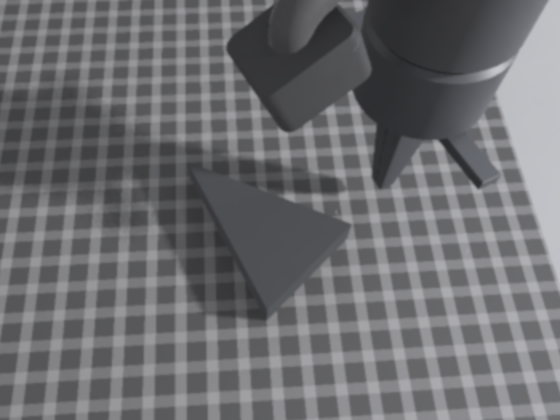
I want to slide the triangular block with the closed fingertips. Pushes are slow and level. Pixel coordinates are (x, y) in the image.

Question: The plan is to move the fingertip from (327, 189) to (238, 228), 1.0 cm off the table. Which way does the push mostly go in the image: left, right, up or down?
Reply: left

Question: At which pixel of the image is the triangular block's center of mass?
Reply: (266, 235)

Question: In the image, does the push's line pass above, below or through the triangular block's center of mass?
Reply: Above it

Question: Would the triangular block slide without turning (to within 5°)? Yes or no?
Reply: No
